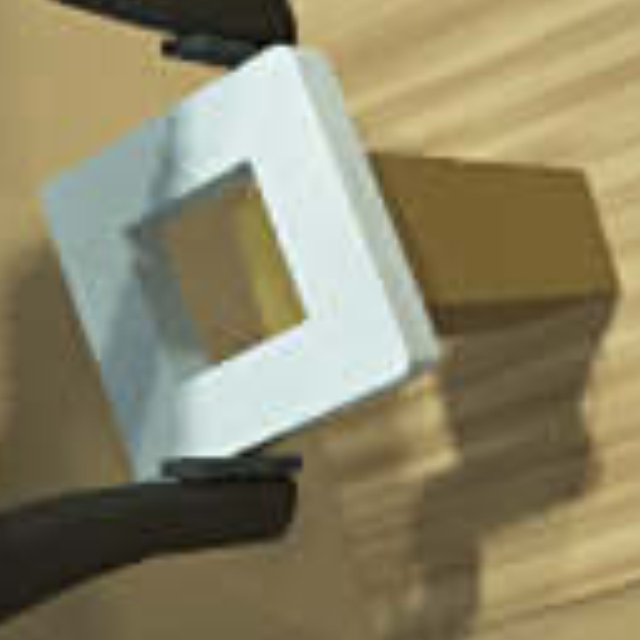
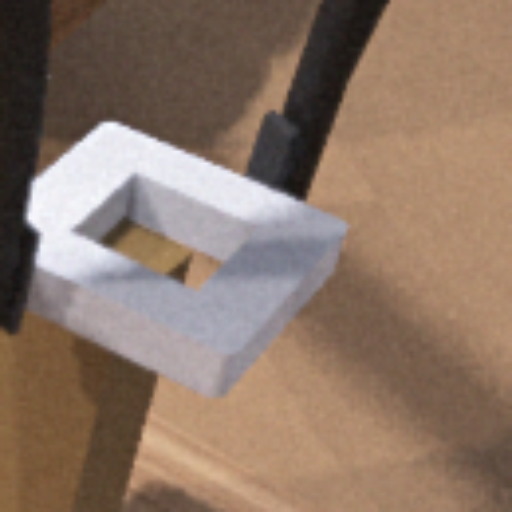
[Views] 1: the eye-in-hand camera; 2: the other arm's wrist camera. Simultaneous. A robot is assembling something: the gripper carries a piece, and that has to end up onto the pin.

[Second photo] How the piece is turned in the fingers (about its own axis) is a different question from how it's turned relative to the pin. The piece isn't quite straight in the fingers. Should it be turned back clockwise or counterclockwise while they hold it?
It should be turned back clockwise, 22 degrees.
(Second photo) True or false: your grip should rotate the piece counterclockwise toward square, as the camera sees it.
False
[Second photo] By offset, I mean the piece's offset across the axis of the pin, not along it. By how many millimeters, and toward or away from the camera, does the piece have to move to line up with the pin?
3 mm away from the camera.
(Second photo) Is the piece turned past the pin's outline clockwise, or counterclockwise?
counterclockwise
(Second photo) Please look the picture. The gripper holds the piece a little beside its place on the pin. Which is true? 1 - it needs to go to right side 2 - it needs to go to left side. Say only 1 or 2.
2
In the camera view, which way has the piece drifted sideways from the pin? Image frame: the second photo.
To the right
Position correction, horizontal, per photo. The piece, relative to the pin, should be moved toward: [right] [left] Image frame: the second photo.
Left
